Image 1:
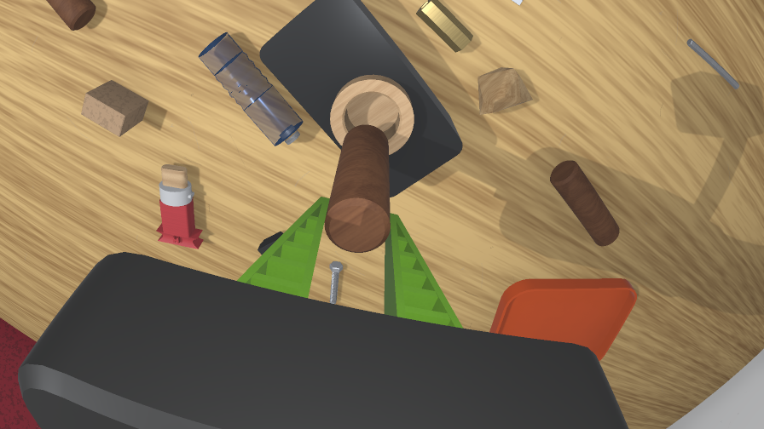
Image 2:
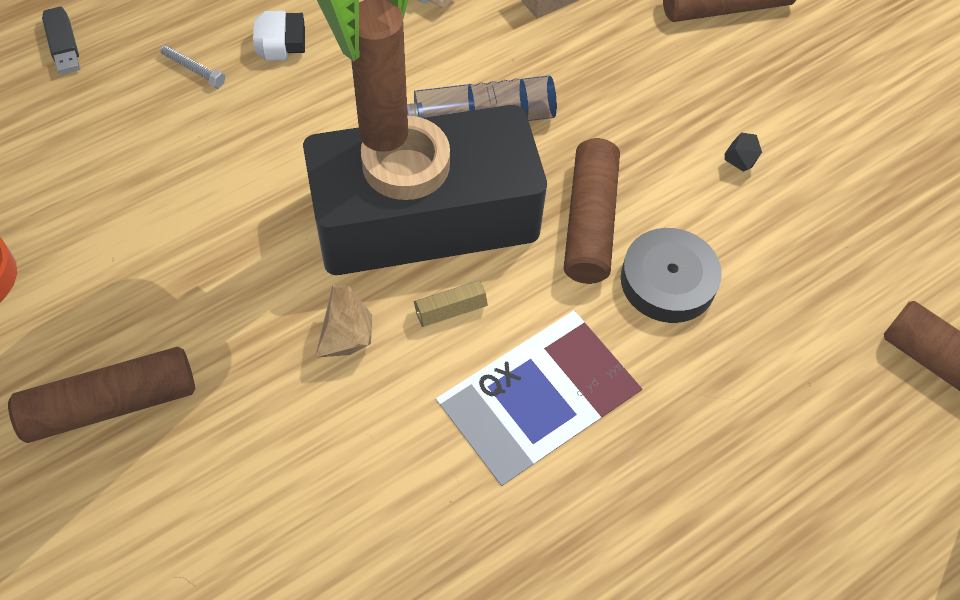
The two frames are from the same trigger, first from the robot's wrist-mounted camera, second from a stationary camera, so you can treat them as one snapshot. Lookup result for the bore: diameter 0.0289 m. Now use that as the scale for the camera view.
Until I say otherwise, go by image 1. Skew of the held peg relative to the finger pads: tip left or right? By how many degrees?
0 degrees

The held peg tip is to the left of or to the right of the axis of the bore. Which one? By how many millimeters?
left, 1.9 mm

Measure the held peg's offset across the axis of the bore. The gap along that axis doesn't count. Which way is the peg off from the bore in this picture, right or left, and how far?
Left, 1.9 mm

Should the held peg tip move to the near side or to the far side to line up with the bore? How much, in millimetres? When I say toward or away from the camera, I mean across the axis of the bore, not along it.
near side, 13.8 mm
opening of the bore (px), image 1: (371, 120)
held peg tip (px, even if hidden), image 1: (365, 144)
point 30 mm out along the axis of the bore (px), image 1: (370, 141)
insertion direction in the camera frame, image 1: [0.01, -0.52, 0.85]
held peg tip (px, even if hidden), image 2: (384, 134)
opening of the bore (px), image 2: (405, 150)
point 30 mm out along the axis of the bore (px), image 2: (403, 109)
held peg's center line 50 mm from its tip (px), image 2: (378, 64)
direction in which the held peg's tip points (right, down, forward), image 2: [-0.03, 0.50, 0.87]
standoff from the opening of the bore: 0.5 mm
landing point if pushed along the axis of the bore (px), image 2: (384, 135)
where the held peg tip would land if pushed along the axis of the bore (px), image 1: (366, 144)

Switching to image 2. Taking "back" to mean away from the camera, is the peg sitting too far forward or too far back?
too far back
